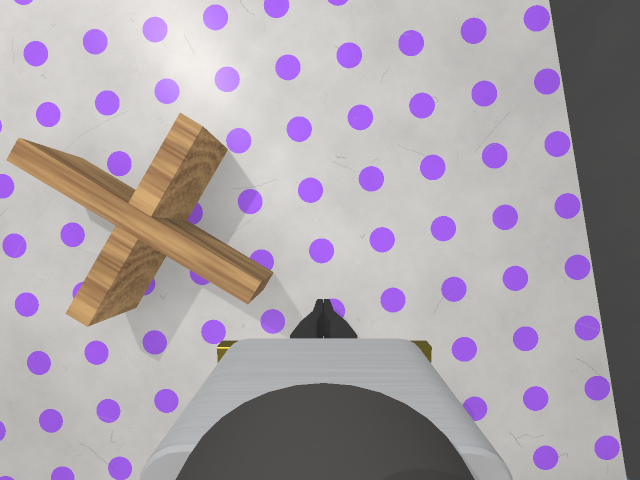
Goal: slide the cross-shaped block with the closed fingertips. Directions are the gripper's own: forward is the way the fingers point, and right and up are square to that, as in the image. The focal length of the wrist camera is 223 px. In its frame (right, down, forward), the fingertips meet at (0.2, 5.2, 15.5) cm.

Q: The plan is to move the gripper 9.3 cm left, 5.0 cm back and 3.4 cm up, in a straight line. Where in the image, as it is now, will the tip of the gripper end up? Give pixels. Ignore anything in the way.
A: (120, 289)

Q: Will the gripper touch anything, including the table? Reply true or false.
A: true
